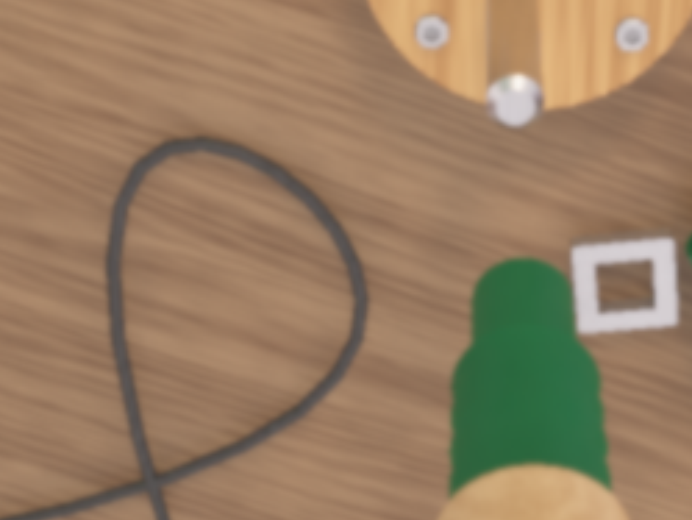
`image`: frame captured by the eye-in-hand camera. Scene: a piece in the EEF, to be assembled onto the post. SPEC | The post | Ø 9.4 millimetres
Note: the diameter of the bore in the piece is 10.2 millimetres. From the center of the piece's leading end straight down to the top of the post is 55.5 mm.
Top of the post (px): x=515, y=107
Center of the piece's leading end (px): x=522, y=300
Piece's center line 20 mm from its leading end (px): x=525, y=385
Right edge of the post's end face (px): x=534, y=106
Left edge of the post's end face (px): x=495, y=108
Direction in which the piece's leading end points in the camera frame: [0.01, -0.56, 0.83]
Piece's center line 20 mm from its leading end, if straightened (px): x=525, y=383
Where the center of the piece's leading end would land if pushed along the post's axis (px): x=516, y=122

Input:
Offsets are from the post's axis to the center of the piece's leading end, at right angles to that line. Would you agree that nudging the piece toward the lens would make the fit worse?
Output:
No

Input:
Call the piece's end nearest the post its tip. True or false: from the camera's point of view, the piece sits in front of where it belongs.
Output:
False

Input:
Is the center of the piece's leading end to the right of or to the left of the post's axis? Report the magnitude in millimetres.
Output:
0 mm
